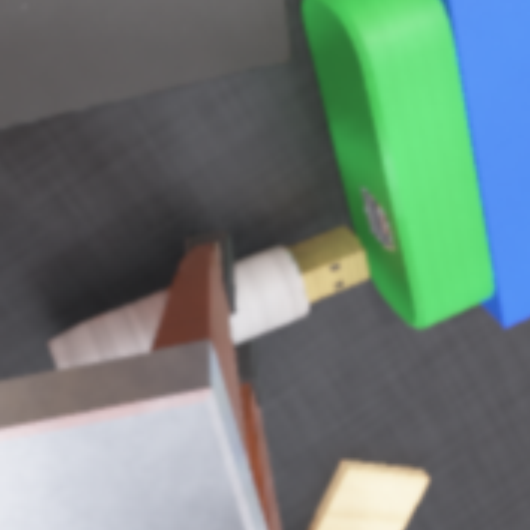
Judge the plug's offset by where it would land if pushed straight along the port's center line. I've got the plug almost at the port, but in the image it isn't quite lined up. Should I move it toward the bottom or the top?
top

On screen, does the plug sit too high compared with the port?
No

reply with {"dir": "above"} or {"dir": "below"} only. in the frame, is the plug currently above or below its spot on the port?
{"dir": "below"}

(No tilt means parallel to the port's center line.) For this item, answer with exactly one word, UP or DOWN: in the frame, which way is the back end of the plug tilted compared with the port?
UP

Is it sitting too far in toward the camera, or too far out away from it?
Too far out away from it

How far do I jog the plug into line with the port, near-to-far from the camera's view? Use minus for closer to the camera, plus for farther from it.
-10.8 mm
